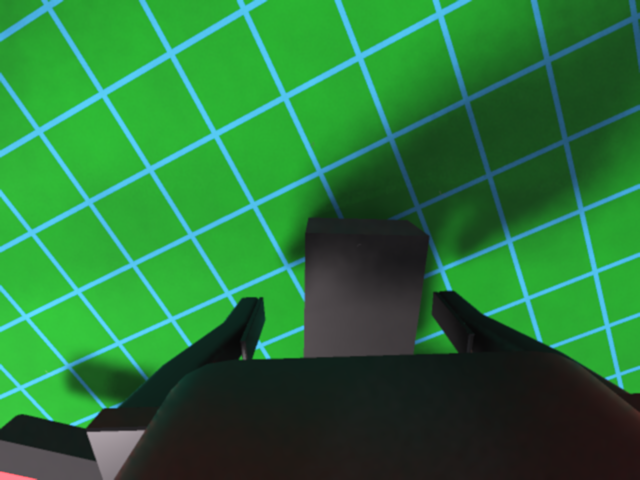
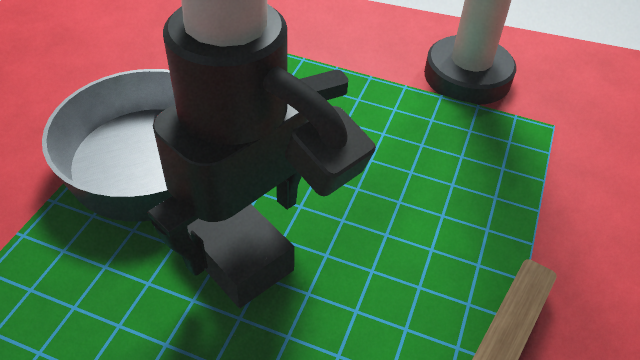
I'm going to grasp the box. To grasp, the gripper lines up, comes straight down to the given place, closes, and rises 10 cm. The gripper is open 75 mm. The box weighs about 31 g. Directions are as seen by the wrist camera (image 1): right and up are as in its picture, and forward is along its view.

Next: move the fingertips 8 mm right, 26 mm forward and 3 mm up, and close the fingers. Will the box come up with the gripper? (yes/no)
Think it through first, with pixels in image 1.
Open fingertips: [289, 291] and [428, 286]
Their height above the table: 2 mm
Way in: clear.
The fingers overlap it by 29 mm from their tips.
Width at the pads: 51 mm
Once gripped, the pads press on it head-on.
Weight: about 31 g
Center of mass: [356, 303], 1 mm horizontally from the middle of where it's gripped
The pads can hold that.
Answer: yes
